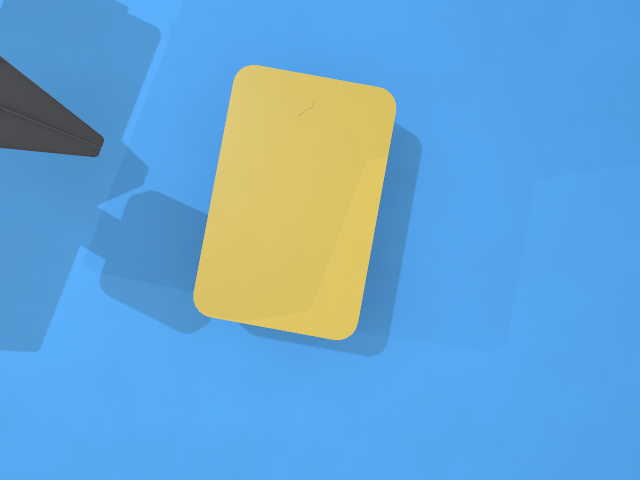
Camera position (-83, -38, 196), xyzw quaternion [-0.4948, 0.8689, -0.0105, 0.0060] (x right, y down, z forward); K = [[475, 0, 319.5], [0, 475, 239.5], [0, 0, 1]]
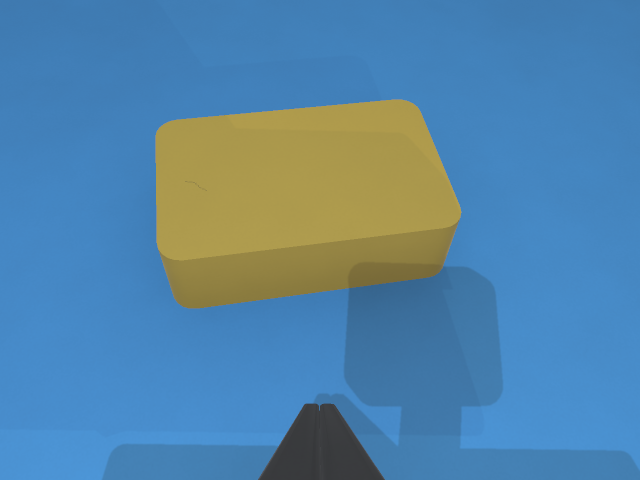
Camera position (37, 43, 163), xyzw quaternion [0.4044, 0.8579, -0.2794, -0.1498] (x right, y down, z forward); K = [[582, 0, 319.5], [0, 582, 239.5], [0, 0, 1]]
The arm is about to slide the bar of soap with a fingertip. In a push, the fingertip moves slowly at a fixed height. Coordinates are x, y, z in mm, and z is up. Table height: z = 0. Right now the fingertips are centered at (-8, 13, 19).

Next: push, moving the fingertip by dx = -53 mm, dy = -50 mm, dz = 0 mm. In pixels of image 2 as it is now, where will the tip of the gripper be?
(303, 196)

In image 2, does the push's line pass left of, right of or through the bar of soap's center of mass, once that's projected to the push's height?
Through it

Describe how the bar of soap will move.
It slides along with almost no turn.
